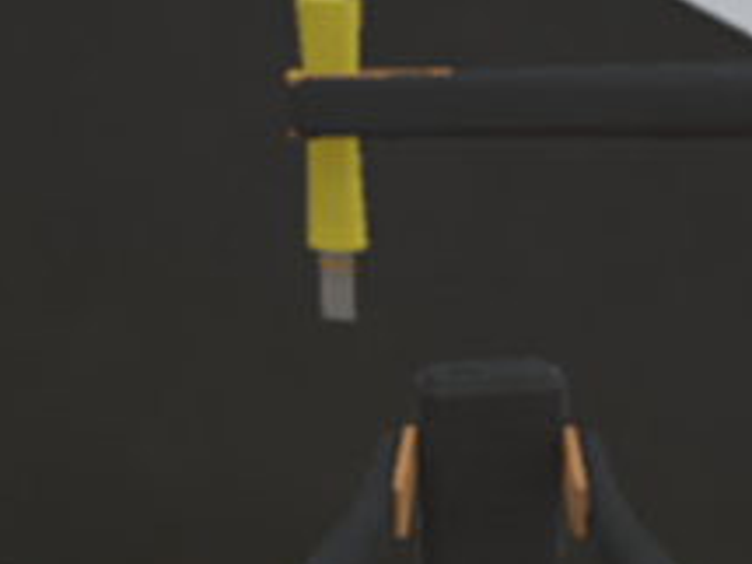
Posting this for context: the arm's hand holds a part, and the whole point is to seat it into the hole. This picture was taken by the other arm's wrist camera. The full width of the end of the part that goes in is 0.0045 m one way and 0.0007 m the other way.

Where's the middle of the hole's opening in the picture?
(464, 371)
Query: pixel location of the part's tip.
(339, 317)
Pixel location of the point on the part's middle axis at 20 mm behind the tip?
(334, 169)
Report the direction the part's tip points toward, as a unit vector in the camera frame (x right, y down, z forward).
[-0.02, 0.92, 0.40]
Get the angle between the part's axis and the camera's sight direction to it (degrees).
69
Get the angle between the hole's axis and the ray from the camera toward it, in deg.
72
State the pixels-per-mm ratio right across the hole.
7.2
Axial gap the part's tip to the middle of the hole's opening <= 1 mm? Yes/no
no
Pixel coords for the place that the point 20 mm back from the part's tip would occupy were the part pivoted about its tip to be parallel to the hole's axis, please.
(332, 166)
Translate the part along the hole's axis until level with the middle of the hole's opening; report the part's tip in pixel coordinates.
(342, 376)
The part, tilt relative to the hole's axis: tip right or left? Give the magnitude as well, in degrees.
1° left
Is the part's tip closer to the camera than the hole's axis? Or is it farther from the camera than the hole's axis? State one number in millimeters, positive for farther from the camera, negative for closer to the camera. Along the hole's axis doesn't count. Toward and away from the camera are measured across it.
-1
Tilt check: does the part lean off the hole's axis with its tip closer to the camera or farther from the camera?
farther
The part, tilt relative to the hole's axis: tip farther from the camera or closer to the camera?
farther
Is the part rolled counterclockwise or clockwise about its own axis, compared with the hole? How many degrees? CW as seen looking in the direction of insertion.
Hard to tell from this view: somewhere between 45° clockwise and 4° counterclockwise. A closer look or another angle would help.
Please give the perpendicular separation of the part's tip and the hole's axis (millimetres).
17
